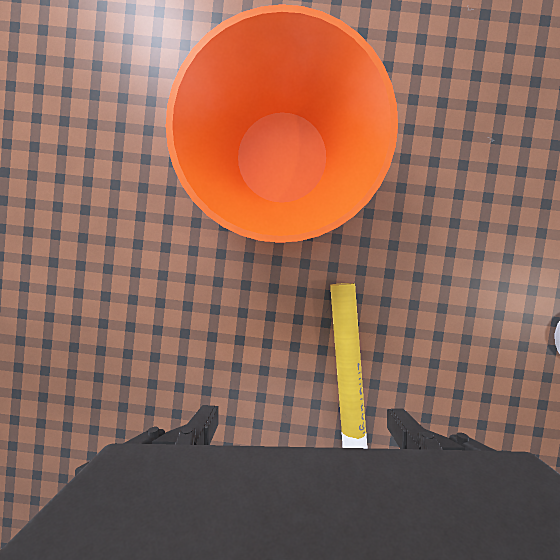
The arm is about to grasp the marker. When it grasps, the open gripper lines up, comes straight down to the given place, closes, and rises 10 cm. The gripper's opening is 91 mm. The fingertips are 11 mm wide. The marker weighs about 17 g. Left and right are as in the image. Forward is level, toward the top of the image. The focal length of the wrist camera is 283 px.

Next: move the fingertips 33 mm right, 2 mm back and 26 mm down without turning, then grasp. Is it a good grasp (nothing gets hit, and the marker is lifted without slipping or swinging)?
No.

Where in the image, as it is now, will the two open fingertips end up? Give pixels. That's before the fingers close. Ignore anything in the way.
[279, 397] and [424, 399]

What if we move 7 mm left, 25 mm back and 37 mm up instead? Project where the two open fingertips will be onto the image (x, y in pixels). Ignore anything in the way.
[180, 518] and [399, 524]

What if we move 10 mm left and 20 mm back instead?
[200, 450] and [366, 453]

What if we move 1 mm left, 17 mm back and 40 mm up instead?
[192, 505] and [417, 511]

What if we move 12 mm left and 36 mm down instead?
[214, 386] and [349, 388]

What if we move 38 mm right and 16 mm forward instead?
[289, 386] and [459, 389]

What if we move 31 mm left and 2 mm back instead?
[162, 417] and [329, 420]
